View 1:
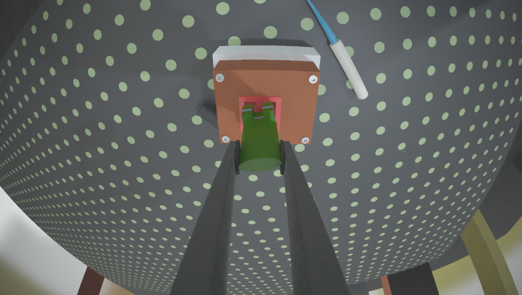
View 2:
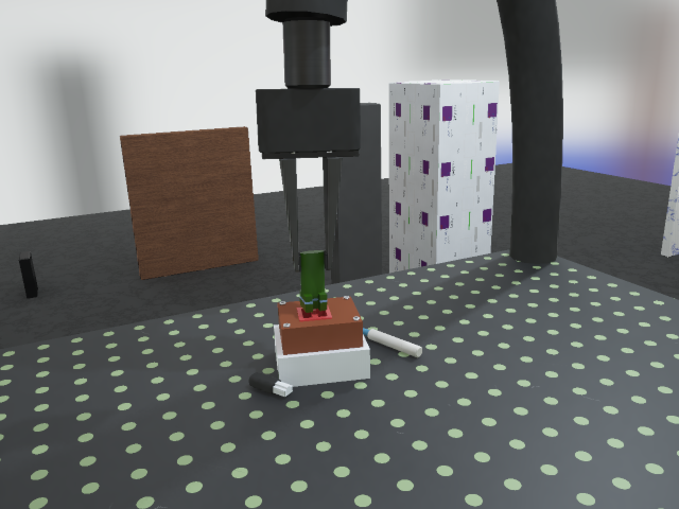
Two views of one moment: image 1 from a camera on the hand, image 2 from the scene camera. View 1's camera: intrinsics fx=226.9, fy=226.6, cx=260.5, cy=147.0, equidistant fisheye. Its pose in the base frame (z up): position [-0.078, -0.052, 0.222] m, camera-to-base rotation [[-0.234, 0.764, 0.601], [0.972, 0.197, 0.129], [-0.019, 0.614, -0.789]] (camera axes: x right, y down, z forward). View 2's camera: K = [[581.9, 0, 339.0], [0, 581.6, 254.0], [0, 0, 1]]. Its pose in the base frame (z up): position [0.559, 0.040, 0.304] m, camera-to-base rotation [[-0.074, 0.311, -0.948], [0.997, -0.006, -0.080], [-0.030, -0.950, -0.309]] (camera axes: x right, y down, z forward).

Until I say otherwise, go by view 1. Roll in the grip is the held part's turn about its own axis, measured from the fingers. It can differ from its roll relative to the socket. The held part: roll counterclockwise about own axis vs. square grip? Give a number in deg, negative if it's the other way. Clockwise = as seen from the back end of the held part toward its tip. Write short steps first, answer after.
Across its tip, its midline runs from x=246, y=117 to x=273, y=113
Square in the fingers, that would run from x=246, y=115 to x=273, y=115
So it's rolled about 9° counterclockwise
Answer: 9
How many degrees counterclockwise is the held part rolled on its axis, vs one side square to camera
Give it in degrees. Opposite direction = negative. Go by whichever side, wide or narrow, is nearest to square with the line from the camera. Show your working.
Across its tip, its midline runs from x=246, y=117 to x=273, y=113
Square to the camera, that would run from x=246, y=115 to x=273, y=115
So it's rolled about 9° counterclockwise
Answer: 9
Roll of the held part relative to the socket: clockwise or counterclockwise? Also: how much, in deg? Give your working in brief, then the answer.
Across its tip, its midline runs from x=246, y=117 to x=273, y=113
Matched to the socket, that would run from x=246, y=115 to x=273, y=115
So it's rolled about 9° counterclockwise
Answer: counterclockwise, 9°
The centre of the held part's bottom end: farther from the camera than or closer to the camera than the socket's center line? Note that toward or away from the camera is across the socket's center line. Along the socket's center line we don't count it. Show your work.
View 1: tip at x=259, y=115, socket at x=260, y=115
View 2: tip at x=313, y=307, socket at x=314, y=312
Let g be the gap along the axis, d the offset away from view 1's camera, and s the offset to the right in view 1
s ≈ -0.2 mm
In view 1 it looks 0.1 mm out along the axis: 0.5 g + 0.87 d = 0.1
In view 2 it looks 4.6 mm out along the axis: 0.92 g - 0.4 d + 0.02 s = 4.6
Solving: g = 4.0 mm, d = -2.2 mm
Answer: closer
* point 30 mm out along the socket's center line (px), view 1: x=259, y=136
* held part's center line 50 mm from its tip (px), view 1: x=259, y=154
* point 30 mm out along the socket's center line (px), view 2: x=312, y=285
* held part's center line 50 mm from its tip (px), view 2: x=312, y=261
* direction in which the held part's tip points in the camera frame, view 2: [0.01, 0.96, 0.27]
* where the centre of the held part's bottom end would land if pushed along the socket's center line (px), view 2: x=313, y=311
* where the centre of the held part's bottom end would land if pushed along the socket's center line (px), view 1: x=259, y=113
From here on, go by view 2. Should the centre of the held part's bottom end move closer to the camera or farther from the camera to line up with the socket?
closer
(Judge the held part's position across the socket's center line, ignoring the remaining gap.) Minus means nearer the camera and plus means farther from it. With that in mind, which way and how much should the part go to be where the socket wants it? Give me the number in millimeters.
-2.2 mm
